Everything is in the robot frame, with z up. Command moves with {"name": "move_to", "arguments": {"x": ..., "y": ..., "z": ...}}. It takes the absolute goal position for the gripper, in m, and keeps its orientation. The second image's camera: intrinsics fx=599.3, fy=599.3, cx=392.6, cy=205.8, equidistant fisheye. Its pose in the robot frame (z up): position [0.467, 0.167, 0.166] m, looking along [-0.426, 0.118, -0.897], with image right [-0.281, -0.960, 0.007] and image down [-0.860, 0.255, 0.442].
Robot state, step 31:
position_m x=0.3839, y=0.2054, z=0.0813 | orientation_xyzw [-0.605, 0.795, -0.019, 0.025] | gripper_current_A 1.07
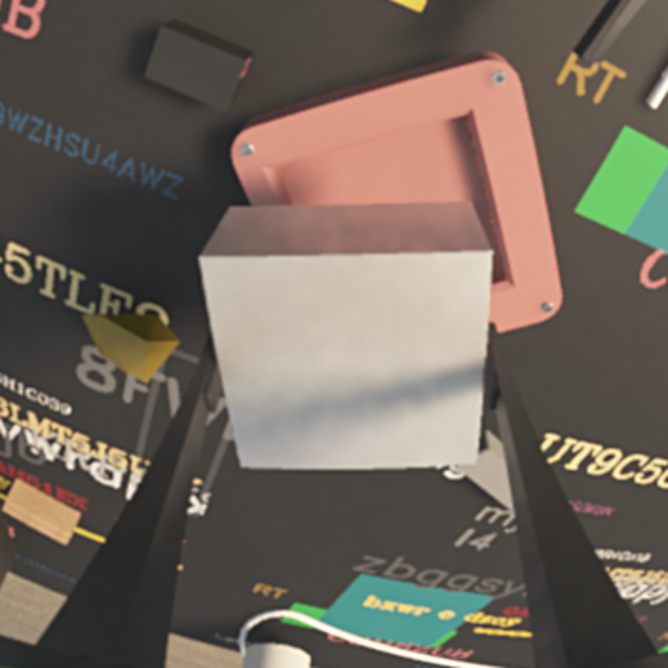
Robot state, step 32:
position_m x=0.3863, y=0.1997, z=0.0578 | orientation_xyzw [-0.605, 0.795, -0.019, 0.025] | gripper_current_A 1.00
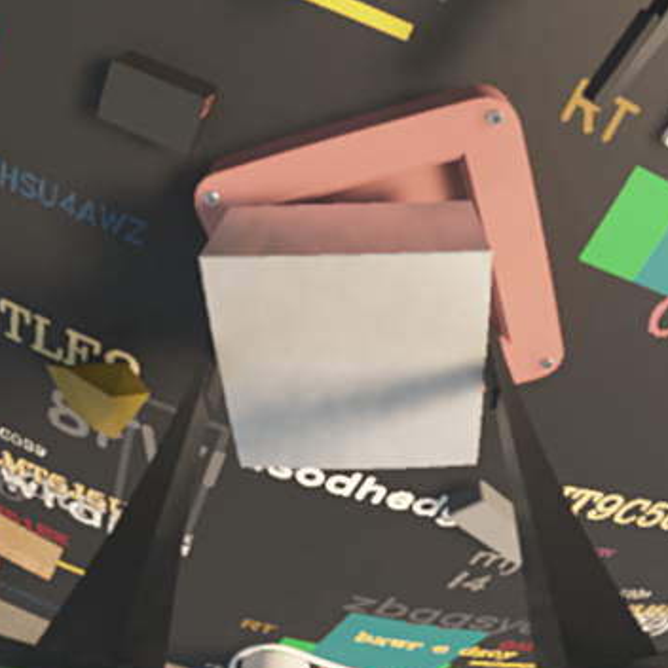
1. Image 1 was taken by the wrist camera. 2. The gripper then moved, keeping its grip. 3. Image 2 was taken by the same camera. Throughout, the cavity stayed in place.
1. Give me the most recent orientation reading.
[-0.605, 0.795, -0.019, 0.025]
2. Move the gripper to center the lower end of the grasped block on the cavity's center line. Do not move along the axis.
{"name": "move_to", "arguments": {"x": 0.3846, "y": 0.1939, "z": 0.0578}}
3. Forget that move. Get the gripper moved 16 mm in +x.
{"name": "move_to", "arguments": {"x": 0.4023, "y": 0.1997, "z": 0.0578}}
